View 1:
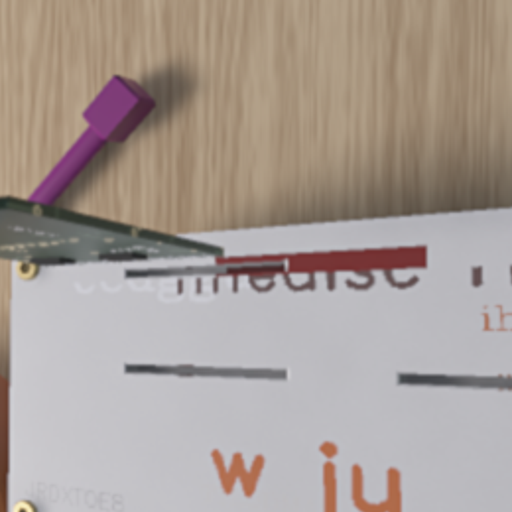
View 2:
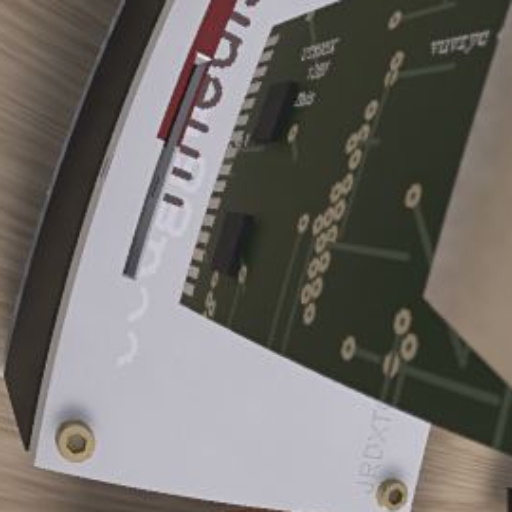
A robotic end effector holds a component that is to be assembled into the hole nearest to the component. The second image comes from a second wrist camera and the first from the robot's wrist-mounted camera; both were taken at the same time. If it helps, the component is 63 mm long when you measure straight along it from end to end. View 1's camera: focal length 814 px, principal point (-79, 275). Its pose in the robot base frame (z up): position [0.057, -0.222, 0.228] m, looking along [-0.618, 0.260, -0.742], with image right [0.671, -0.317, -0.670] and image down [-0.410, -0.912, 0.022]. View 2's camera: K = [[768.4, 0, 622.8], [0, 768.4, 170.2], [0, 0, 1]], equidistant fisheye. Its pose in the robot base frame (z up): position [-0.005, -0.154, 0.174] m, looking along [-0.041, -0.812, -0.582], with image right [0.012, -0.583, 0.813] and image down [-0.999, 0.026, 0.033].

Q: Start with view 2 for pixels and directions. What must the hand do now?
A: It's lined up and straight, so push it straight in.
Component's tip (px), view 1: (132, 257)
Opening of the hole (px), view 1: (200, 270)
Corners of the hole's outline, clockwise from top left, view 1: (125, 269), (285, 261), (285, 270), (125, 277)
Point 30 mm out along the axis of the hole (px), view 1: (132, 256)
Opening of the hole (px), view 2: (163, 164)
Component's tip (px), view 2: (228, 162)
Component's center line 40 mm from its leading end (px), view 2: (415, 157)
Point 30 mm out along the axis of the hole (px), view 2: (227, 162)
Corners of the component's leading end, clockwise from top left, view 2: (271, 26), (282, 32), (190, 307), (178, 303)
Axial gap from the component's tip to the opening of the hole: 30 mm
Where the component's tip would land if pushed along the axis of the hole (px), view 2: (164, 164)
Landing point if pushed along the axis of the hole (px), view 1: (200, 270)
